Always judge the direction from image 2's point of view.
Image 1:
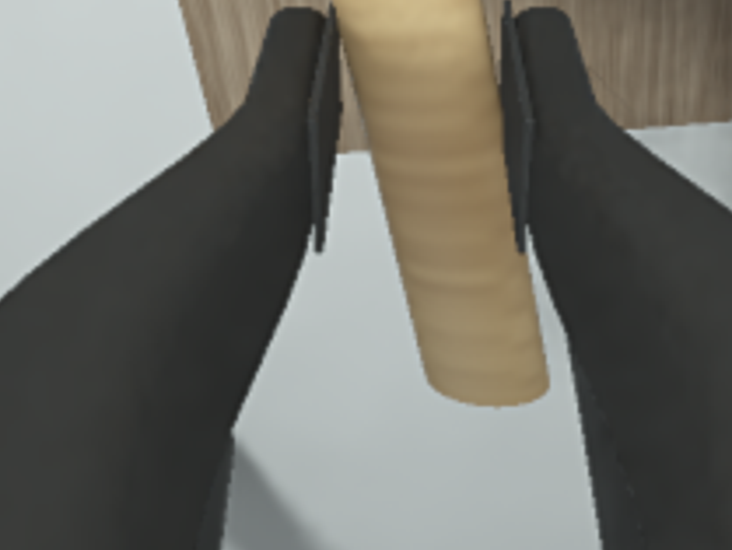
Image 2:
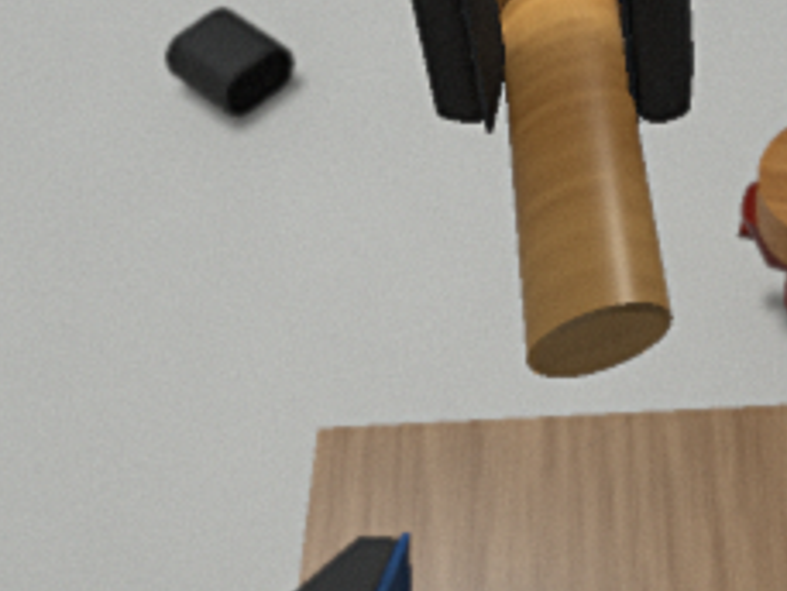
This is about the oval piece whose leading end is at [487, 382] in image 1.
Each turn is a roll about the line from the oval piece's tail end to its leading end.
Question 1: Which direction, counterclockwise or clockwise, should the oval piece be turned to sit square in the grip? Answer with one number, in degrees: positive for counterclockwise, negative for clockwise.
-21
